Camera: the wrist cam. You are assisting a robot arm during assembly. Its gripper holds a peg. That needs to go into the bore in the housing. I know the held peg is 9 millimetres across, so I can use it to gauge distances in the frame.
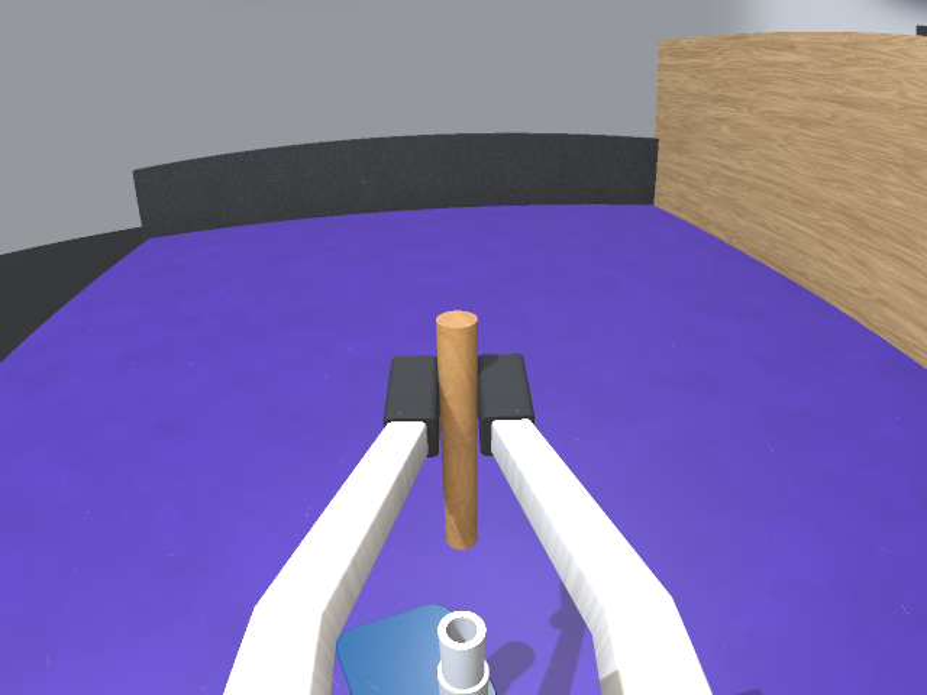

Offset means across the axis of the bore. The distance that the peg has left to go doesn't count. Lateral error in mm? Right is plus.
1 mm
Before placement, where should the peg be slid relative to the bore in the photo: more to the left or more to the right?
It should be slid more to the left.
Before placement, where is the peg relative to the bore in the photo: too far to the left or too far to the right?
It's too far to the right.
